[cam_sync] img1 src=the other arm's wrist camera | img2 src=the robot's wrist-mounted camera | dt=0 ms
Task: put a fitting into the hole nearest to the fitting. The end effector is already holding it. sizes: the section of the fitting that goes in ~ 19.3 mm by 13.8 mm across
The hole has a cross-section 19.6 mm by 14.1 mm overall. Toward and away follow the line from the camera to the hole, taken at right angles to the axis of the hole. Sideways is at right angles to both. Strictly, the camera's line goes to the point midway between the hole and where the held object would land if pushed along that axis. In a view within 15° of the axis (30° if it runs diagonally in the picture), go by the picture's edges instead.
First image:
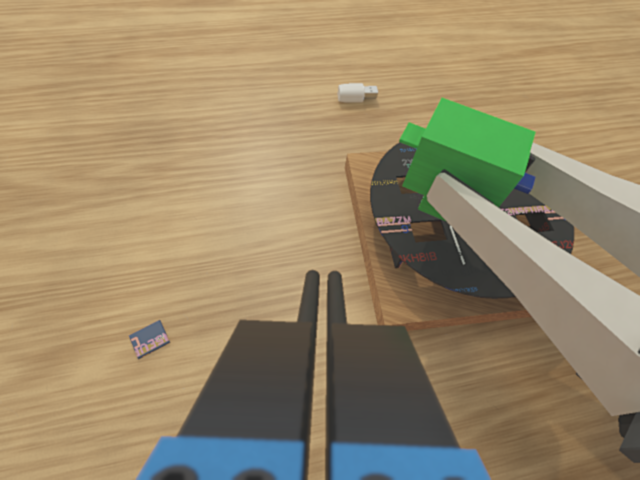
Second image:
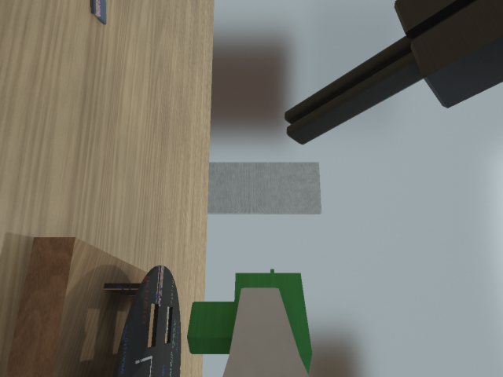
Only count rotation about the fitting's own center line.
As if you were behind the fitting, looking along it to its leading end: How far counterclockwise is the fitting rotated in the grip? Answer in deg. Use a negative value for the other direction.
18
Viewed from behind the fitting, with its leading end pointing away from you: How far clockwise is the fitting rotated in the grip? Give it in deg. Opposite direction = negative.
-18
